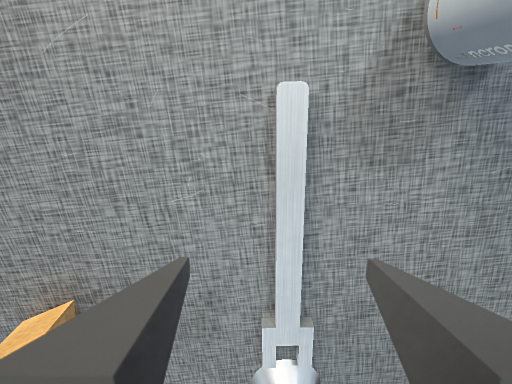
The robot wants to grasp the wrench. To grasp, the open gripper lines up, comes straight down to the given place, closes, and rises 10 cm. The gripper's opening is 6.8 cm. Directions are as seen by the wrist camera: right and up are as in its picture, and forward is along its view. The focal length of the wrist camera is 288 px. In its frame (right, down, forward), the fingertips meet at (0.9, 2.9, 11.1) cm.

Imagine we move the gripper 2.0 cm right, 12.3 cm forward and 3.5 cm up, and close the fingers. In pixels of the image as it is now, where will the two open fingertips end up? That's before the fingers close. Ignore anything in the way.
(249, 183) and (332, 184)

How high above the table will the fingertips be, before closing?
0.8 cm

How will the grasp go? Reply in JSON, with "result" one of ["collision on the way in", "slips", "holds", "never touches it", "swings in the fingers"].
{"result": "swings in the fingers"}
